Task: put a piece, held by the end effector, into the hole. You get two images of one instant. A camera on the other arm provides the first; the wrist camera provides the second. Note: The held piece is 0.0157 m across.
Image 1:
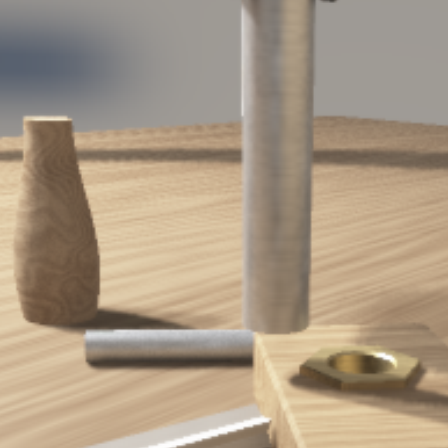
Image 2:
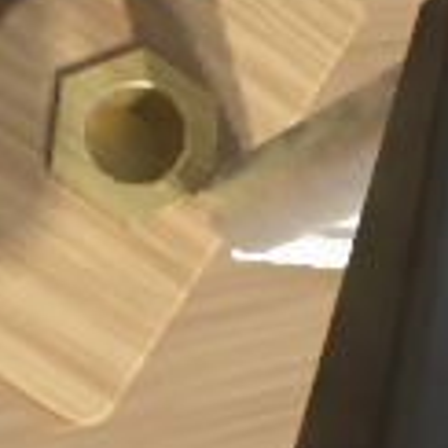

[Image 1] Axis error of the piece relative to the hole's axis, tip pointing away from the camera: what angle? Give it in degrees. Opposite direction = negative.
0
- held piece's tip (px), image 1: [276, 324]
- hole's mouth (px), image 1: [361, 361]
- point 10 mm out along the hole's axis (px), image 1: [362, 322]
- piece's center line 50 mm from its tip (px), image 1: [277, 107]
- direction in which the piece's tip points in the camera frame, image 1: [-0.04, 0.95, 0.32]
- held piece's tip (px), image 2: [254, 204]
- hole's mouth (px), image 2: [138, 132]
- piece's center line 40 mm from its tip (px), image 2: [366, 148]
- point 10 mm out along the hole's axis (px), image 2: [158, 117]
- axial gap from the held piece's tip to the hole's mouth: 9.5 mm
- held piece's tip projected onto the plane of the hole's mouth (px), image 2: [233, 215]
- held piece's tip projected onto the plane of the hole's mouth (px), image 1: [275, 362]
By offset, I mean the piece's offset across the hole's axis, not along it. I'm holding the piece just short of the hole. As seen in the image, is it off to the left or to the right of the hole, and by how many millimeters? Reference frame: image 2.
To the right, 17.3 mm
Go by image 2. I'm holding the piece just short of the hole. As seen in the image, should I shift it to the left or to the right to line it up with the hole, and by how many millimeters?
To the left, 17.3 mm
